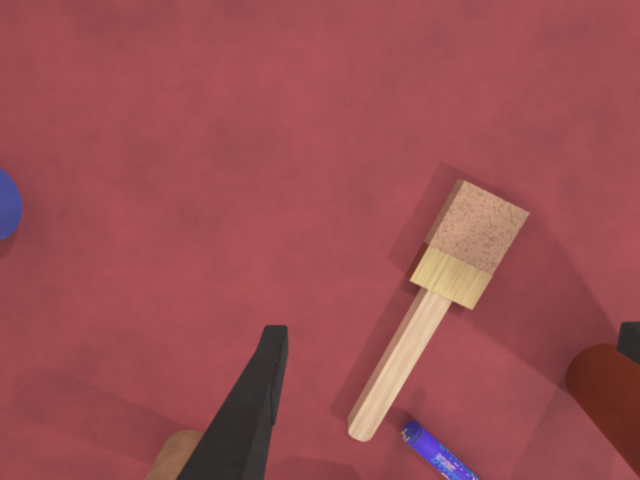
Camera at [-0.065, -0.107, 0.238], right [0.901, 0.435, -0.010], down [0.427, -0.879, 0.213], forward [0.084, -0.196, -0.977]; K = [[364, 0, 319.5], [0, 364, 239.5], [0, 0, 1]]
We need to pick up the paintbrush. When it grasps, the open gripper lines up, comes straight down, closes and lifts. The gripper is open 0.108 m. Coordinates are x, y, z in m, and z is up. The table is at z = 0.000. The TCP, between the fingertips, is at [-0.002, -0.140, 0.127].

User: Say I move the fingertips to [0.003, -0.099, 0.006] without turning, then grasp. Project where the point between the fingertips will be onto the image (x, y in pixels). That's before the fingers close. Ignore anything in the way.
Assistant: [426, 196]

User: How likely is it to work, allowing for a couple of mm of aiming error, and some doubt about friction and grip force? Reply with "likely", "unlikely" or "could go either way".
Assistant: unlikely
